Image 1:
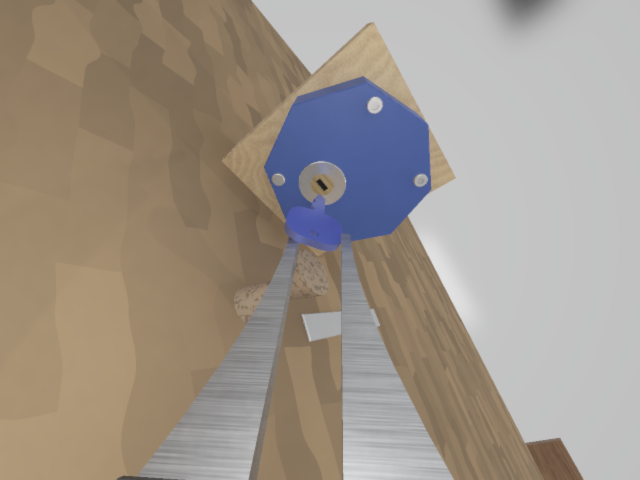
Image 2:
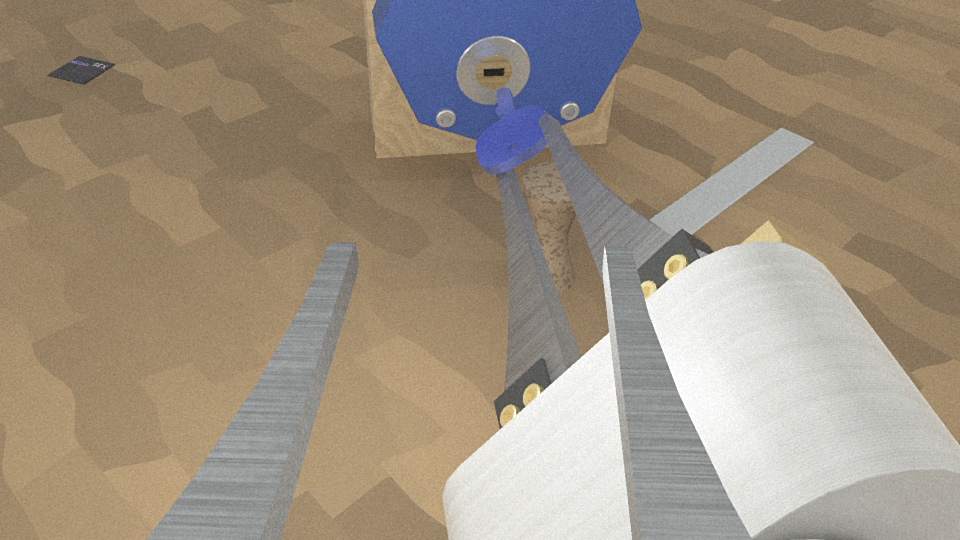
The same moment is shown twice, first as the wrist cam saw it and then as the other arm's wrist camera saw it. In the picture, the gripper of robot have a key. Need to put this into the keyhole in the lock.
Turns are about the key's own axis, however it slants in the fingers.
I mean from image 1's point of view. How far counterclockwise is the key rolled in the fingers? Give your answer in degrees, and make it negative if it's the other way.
-21
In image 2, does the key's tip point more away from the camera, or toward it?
Away
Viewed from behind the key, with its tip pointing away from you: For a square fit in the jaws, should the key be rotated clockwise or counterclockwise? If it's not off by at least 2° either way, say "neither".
Counterclockwise
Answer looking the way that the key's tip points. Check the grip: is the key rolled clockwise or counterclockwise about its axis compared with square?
Clockwise
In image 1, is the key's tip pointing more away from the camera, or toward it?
Away
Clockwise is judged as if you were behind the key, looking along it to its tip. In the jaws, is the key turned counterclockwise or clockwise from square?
Clockwise
